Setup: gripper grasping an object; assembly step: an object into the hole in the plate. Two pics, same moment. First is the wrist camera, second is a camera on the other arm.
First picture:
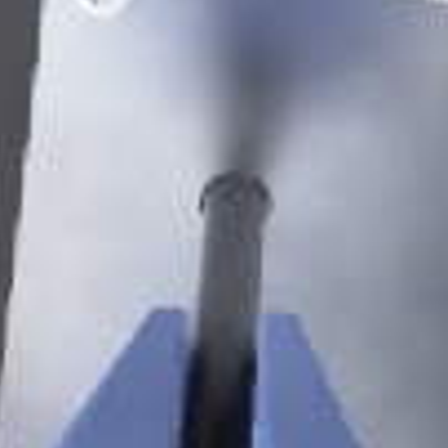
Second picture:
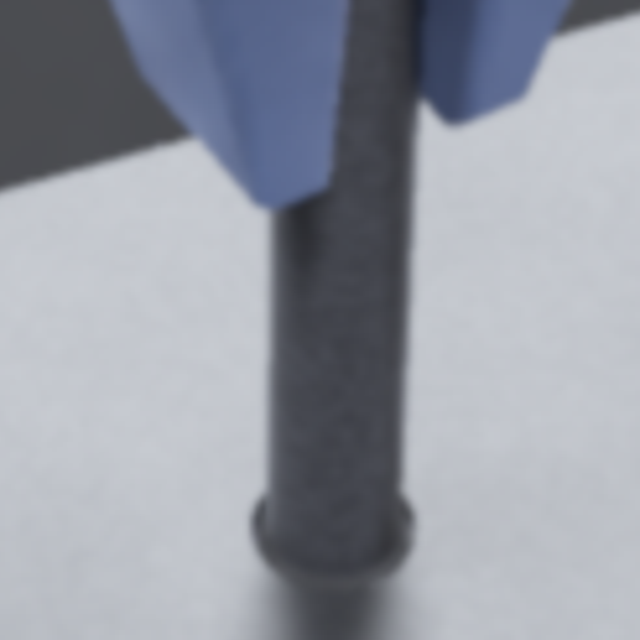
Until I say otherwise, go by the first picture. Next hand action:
It's lined up and straight, so push it straight in.
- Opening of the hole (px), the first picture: [236, 203]
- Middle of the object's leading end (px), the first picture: [235, 204]
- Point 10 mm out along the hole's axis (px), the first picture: [231, 254]
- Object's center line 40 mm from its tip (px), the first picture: [216, 440]
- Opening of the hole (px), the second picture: [333, 527]
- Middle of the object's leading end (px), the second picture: [333, 525]
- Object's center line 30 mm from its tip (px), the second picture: [346, 72]
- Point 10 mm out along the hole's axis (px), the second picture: [337, 387]
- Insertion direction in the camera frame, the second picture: [-0.01, 0.62, 0.79]
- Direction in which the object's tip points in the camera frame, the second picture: [-0.01, 0.62, 0.79]
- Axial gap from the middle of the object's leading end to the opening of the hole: 0 mm
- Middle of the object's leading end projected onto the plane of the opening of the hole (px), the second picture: [333, 527]
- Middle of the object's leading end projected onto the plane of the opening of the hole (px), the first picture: [236, 203]
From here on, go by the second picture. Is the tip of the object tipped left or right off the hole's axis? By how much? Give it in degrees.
0°
